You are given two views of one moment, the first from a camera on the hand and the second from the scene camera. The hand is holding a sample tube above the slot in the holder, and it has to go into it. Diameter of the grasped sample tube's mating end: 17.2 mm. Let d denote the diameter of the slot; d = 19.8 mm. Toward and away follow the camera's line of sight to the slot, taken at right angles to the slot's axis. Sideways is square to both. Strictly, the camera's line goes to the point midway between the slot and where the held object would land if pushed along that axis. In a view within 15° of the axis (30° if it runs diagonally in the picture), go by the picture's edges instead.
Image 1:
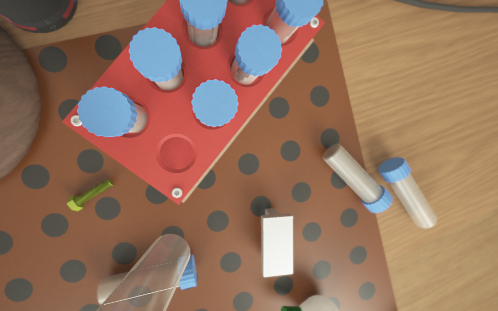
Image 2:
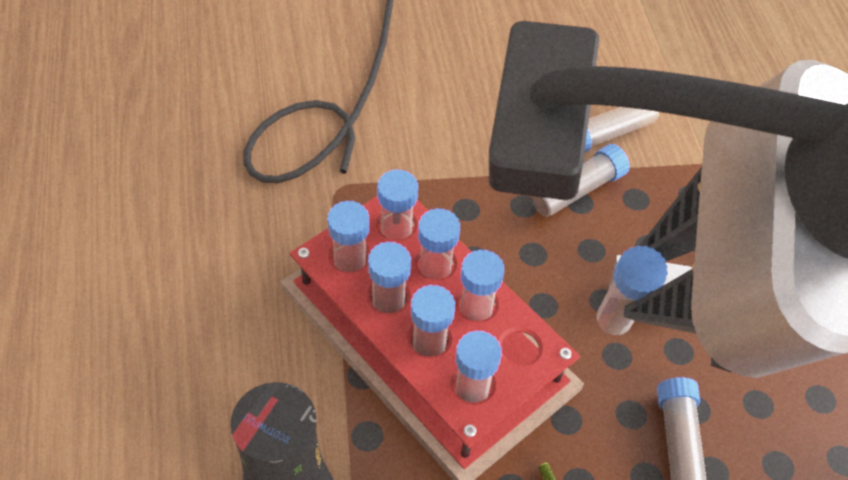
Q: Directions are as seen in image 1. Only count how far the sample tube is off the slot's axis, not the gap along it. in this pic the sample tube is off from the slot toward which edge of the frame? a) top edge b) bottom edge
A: b
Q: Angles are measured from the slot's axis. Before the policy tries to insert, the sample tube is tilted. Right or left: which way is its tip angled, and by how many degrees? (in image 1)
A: Right, 11 degrees
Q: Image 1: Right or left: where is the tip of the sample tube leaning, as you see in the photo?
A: right
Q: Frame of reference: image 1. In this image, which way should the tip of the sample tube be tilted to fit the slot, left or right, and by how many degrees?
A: Left, 11 degrees
